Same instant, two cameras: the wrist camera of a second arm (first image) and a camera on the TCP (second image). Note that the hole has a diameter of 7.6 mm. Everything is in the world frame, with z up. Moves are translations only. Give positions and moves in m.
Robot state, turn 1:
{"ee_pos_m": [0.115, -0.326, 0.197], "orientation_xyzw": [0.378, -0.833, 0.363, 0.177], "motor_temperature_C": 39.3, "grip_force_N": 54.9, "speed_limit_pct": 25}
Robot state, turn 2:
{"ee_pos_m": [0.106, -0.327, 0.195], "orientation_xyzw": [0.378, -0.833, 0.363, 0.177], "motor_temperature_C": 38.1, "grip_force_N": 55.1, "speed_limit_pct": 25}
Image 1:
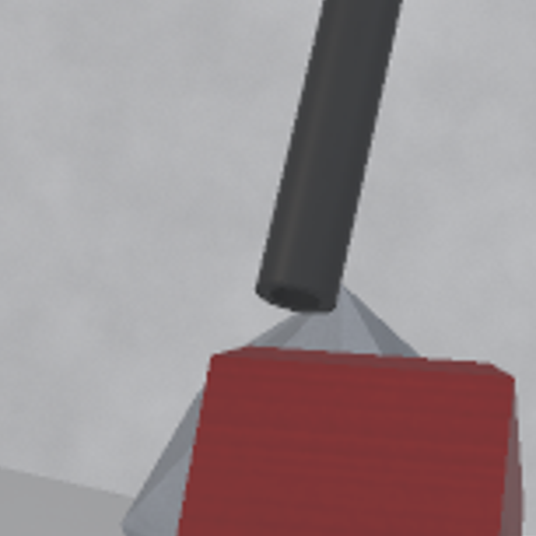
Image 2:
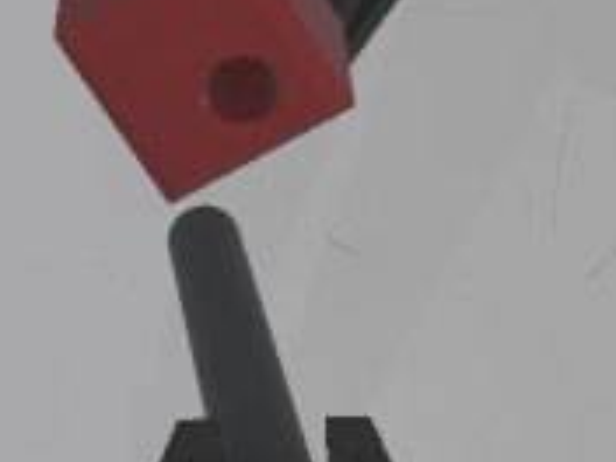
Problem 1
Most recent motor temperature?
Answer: 38.1 C
